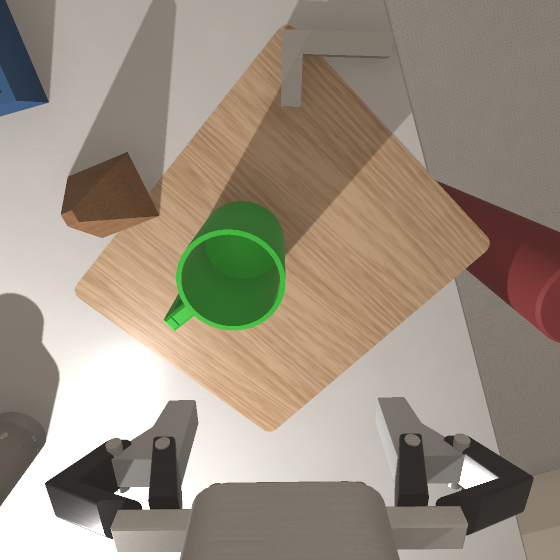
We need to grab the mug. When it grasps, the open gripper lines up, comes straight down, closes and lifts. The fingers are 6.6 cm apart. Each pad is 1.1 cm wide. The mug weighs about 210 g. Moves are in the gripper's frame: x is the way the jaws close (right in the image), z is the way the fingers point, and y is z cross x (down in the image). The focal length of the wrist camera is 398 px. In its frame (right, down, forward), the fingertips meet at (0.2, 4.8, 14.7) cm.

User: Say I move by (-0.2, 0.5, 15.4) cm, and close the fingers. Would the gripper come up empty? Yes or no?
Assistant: No
